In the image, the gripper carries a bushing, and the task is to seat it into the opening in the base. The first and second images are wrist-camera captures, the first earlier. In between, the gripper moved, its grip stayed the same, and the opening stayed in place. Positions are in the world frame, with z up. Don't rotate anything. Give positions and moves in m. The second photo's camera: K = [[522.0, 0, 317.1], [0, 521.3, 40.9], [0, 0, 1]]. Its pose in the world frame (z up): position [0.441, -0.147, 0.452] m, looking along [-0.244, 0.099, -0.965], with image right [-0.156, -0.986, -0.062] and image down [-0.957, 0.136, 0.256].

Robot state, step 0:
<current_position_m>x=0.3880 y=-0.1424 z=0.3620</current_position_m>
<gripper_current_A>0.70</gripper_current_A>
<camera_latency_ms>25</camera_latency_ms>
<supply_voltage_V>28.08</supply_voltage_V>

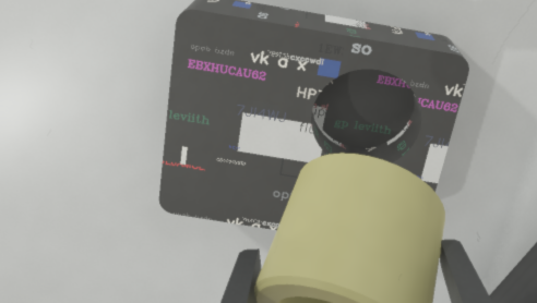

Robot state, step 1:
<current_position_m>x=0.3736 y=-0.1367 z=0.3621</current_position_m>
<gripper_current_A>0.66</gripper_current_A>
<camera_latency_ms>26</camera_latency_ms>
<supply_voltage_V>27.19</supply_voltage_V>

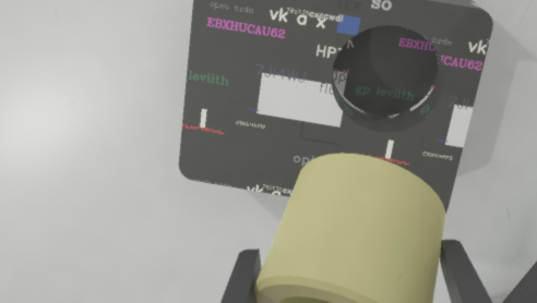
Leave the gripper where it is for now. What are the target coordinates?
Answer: x=0.3736 y=-0.1367 z=0.3621
